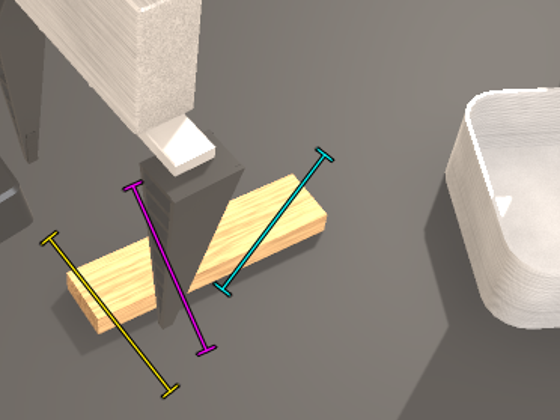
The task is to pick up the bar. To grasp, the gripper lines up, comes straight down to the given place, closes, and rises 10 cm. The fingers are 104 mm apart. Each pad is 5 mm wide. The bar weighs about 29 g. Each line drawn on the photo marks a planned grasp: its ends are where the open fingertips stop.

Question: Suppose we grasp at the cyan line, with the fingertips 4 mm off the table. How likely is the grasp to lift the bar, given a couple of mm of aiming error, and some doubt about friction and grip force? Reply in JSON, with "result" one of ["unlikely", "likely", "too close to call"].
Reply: {"result": "unlikely"}
